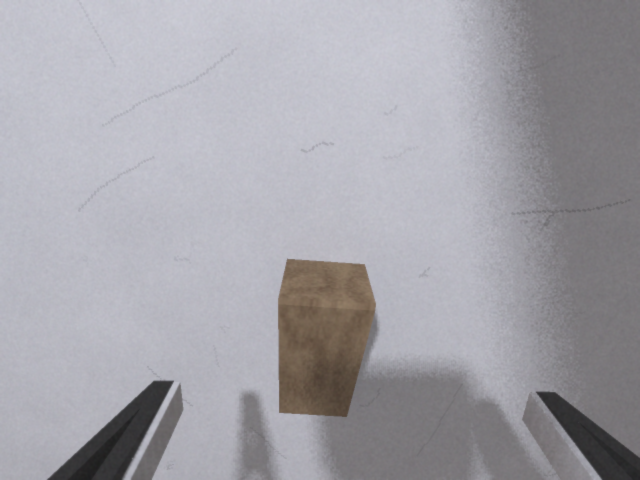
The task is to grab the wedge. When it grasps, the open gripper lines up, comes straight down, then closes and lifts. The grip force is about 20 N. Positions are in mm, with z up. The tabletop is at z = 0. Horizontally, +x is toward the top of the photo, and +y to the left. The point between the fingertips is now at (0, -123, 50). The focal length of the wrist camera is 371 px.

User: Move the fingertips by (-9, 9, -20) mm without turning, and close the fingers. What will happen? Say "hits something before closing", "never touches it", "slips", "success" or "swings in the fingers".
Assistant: never touches it

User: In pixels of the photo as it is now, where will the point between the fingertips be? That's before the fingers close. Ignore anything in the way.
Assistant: (316, 375)

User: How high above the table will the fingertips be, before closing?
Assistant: 30 mm

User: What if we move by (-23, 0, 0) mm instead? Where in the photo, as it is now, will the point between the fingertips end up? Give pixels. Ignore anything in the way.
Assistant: (351, 471)

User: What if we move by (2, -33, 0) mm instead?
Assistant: (499, 392)
